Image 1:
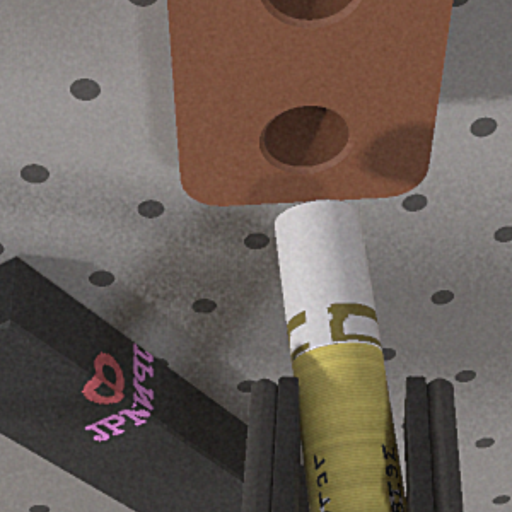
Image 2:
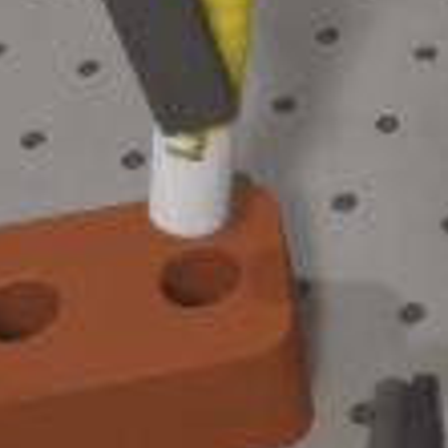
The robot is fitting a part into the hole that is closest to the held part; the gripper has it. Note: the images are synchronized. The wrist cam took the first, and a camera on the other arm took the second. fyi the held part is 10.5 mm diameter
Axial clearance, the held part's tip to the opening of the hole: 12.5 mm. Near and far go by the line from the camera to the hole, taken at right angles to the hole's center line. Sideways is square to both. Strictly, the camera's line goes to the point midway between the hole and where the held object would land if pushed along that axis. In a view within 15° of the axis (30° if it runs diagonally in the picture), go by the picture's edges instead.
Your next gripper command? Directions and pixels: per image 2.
Tilt the part's rear end 14.9° to the left, pivoting on its leading end. Move the part 0.9 mm to the left. Then guide it straight in.
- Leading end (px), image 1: (316, 217)
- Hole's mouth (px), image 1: (307, 140)
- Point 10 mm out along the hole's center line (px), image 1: (314, 197)
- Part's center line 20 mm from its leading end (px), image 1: (339, 373)
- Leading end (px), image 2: (189, 211)
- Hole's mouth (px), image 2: (200, 273)
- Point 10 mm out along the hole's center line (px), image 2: (186, 225)
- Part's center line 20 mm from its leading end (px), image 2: (199, 96)
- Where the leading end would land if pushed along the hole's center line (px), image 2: (206, 272)
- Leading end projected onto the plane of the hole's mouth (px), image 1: (307, 145)
